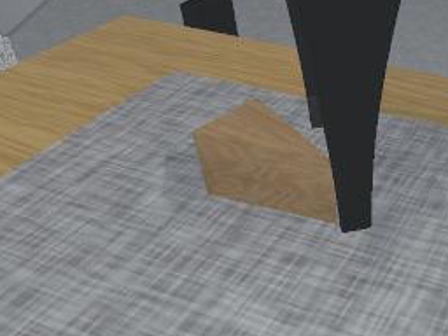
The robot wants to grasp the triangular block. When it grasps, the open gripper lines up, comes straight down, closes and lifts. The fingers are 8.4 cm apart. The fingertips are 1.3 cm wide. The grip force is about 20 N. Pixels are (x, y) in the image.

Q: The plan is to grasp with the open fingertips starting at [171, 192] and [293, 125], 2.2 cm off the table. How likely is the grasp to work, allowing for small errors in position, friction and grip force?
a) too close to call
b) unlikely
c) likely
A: c
